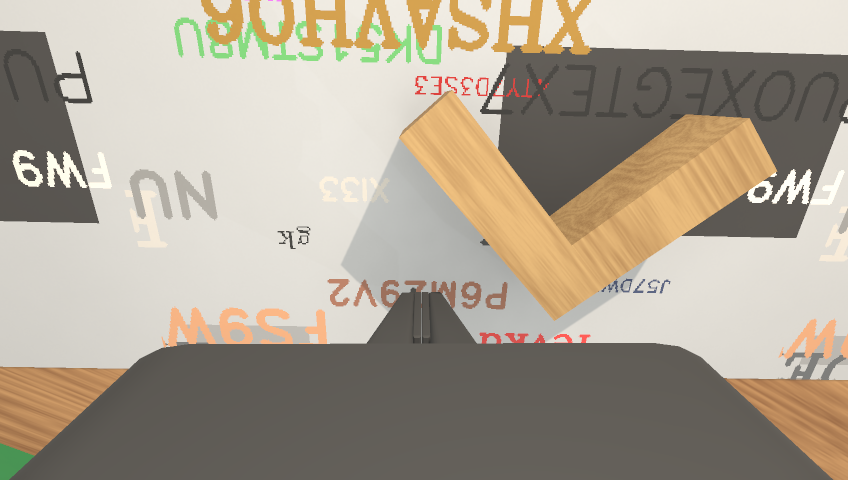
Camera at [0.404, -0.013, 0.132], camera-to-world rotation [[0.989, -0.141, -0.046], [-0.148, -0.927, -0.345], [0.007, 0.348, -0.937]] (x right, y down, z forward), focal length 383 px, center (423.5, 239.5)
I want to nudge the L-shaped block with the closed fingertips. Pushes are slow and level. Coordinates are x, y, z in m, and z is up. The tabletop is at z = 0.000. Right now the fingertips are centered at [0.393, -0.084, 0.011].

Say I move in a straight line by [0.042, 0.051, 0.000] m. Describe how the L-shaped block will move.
It slides, and turns clockwise by about 35° (seen from above).
